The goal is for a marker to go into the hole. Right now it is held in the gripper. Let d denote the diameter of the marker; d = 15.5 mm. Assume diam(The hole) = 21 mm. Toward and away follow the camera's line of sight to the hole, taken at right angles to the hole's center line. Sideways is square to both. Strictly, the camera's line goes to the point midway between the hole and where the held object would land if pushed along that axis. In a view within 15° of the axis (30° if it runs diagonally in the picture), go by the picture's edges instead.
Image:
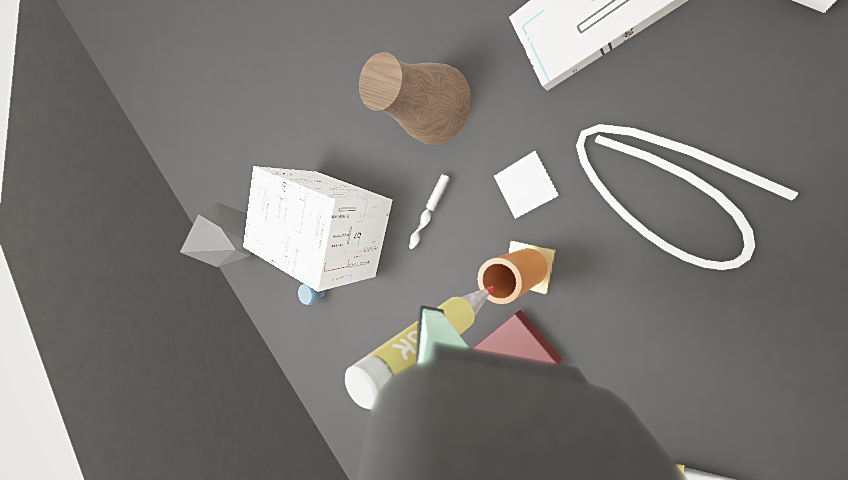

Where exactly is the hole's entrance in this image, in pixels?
(498, 281)
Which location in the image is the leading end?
(492, 287)
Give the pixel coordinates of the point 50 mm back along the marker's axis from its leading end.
(439, 328)
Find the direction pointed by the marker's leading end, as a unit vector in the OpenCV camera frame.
[0.60, -0.25, 0.76]
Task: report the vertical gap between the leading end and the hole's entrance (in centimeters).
2.06 cm
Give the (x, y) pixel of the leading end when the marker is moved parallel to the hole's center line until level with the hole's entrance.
(505, 281)
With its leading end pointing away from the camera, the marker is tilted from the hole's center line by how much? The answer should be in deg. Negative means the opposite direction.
-9
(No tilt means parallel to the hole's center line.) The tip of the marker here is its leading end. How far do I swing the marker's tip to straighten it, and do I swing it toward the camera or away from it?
9°, away from the camera
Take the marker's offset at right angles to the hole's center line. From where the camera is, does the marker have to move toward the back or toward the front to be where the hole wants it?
back
